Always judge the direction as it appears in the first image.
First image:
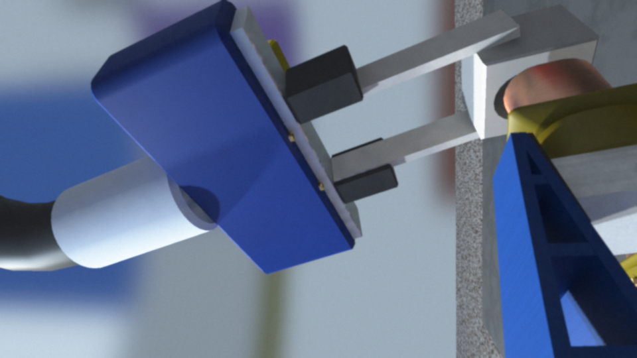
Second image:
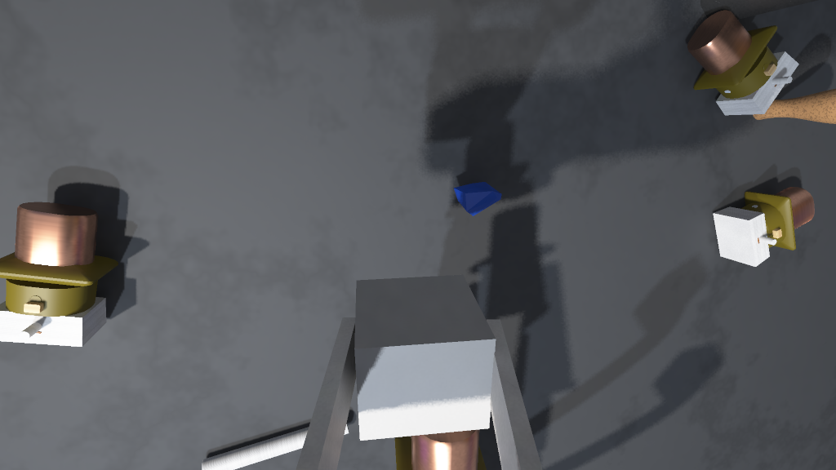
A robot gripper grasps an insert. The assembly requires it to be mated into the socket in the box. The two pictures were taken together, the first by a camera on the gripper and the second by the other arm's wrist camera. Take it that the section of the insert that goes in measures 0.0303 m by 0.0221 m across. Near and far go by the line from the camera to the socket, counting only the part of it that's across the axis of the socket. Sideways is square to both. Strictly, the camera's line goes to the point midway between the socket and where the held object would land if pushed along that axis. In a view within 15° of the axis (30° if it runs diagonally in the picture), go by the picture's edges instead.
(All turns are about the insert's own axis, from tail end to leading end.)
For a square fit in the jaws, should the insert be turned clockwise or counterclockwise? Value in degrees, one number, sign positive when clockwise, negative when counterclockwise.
15

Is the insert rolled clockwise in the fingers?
No
